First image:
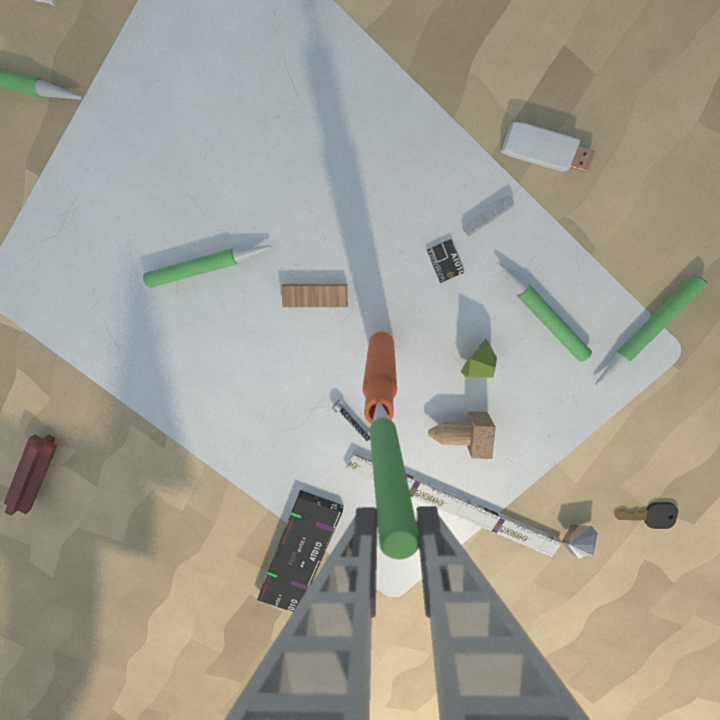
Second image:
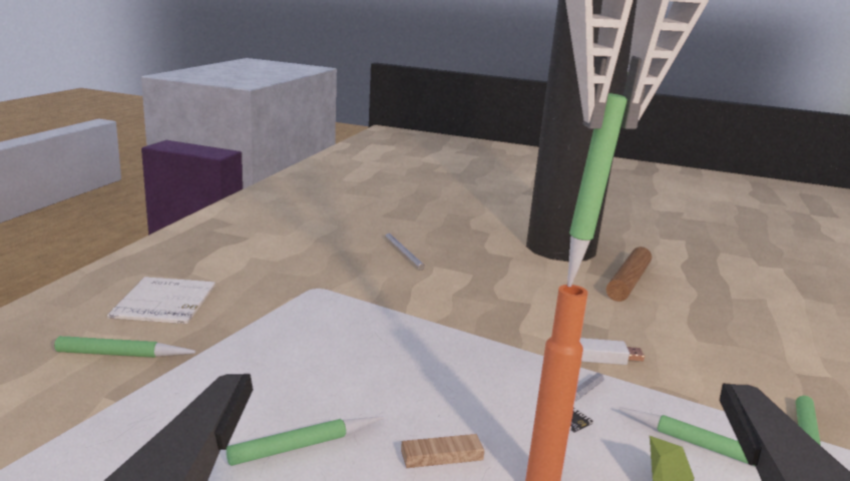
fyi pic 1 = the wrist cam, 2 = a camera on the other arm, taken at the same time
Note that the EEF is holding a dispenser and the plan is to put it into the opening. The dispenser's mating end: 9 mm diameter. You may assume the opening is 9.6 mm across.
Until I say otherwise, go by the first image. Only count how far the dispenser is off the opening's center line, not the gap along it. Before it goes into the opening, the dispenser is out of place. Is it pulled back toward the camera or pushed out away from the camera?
Pulled back
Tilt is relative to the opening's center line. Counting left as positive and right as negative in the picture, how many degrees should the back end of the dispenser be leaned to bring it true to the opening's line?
4°
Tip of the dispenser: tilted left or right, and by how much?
Left by 4°
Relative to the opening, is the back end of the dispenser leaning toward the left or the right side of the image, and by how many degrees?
Toward the right side, 4 degrees
